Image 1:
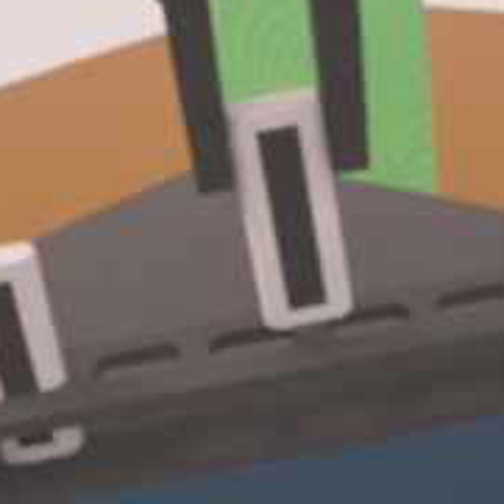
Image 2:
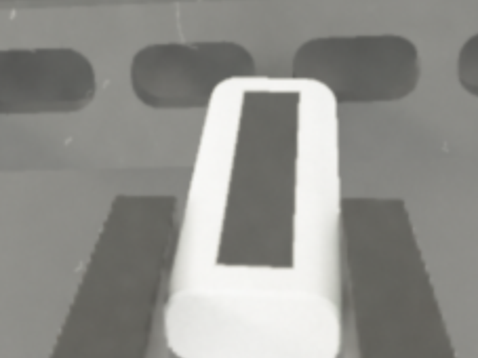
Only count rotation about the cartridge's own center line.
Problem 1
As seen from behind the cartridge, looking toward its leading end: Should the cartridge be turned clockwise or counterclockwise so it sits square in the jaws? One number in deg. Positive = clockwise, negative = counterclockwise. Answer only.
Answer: 0
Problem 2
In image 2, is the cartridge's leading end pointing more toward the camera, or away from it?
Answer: Away
